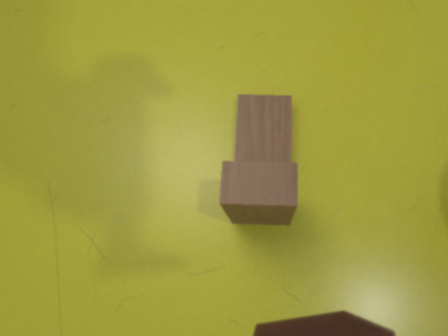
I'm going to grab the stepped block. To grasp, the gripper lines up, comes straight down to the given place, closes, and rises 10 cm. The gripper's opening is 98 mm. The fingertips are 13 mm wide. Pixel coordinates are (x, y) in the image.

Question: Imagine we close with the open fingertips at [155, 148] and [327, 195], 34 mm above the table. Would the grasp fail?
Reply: No.
